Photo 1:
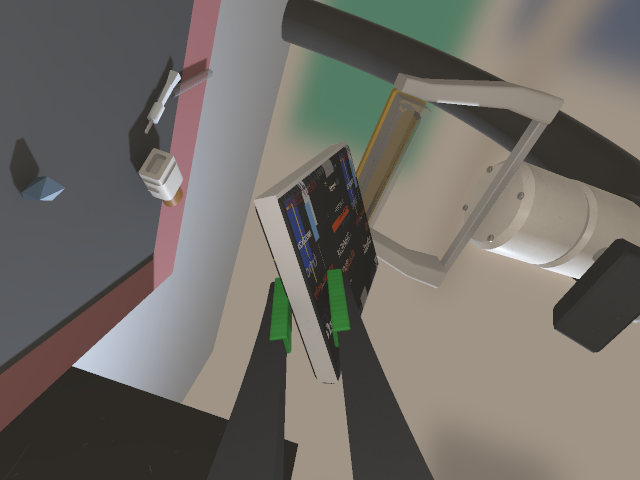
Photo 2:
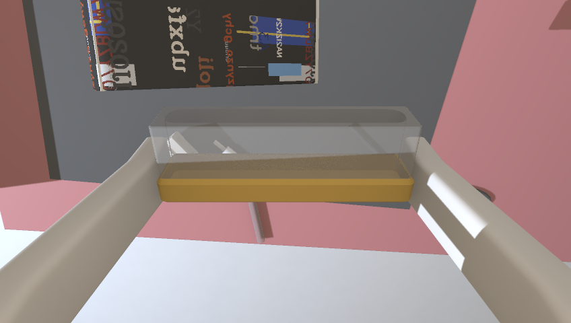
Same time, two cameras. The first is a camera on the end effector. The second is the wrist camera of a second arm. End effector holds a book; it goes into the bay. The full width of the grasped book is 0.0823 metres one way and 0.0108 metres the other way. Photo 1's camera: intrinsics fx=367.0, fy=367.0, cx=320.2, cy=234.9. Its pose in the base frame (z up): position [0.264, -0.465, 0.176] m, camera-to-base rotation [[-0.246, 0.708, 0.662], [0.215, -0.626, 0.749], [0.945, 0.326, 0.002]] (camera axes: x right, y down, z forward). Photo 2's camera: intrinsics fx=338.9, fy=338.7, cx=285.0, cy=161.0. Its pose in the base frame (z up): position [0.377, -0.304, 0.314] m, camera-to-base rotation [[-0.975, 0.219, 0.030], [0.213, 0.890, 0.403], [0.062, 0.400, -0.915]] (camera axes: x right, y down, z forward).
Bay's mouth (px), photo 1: (382, 178)
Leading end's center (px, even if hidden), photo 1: (356, 210)
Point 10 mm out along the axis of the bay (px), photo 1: (383, 184)
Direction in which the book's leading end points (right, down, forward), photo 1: [0.30, -0.40, 0.86]
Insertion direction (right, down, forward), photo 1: [0.04, -0.51, 0.86]
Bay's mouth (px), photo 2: (285, 115)
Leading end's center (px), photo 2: (224, 86)
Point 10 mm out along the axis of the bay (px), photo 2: (285, 87)
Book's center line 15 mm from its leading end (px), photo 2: (221, 41)
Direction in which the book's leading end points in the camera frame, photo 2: [0.01, 0.97, 0.26]
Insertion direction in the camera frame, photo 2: [0.00, 0.86, 0.52]
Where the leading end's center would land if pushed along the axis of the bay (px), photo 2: (226, 107)
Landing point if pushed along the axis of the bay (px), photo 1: (355, 204)
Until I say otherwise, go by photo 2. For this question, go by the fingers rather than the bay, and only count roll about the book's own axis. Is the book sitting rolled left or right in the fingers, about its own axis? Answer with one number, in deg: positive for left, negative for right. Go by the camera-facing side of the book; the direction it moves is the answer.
-8
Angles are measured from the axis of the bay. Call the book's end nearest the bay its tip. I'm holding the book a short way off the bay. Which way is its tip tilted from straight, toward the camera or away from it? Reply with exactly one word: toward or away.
toward
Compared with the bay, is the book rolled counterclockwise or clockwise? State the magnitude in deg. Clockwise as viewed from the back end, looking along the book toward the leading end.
38° counterclockwise
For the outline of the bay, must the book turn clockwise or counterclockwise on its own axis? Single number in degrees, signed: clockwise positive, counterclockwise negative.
+38
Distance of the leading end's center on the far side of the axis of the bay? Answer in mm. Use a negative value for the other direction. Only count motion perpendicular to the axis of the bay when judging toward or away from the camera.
+10
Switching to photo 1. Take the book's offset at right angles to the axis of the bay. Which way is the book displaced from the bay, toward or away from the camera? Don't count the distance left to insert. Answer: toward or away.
away
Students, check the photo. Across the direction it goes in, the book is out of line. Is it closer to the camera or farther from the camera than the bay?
Farther
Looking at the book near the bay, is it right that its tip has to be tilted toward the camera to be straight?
Yes
